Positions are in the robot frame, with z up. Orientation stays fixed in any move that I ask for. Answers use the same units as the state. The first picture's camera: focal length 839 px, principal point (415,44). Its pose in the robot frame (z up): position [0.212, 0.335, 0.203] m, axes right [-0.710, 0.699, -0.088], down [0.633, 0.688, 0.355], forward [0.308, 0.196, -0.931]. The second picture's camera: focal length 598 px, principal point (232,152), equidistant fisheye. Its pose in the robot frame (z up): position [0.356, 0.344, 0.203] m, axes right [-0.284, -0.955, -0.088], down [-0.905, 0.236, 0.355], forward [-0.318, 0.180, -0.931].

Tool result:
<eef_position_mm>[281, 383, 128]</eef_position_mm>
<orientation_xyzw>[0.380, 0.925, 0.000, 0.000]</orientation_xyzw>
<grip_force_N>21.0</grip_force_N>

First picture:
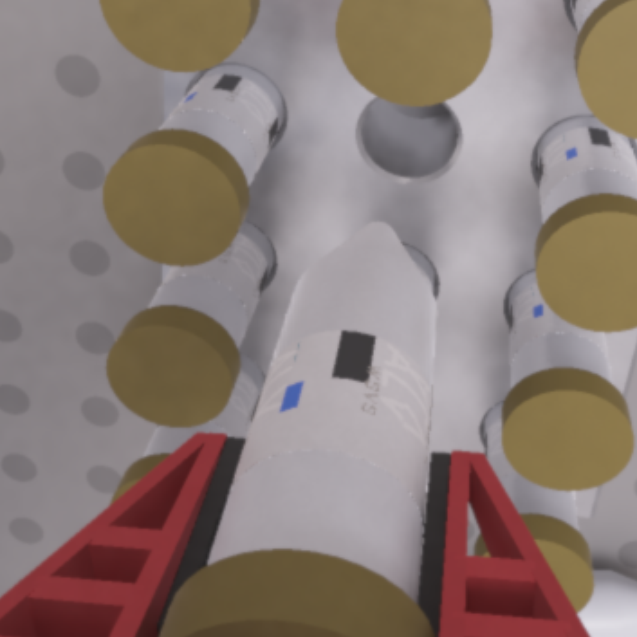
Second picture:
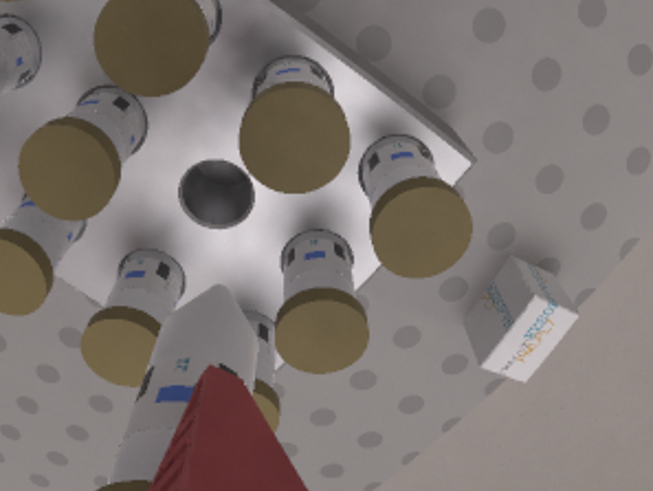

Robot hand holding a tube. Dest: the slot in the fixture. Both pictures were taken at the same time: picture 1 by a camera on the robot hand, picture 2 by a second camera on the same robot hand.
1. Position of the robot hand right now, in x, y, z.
[281, 383, 128]
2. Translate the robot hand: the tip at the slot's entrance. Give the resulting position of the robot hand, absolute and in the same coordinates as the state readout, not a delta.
[286, 388, 78]
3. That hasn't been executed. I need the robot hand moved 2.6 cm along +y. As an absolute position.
[281, 409, 128]
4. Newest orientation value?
[0.380, 0.925, 0.000, 0.000]
